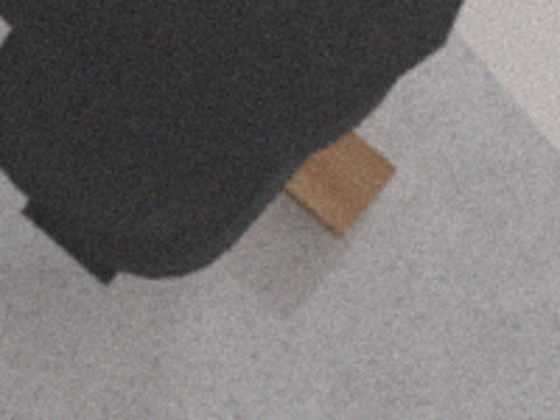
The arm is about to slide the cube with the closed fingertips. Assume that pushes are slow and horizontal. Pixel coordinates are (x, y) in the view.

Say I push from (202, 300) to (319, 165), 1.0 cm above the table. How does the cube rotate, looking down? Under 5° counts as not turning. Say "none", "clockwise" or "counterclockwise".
clockwise
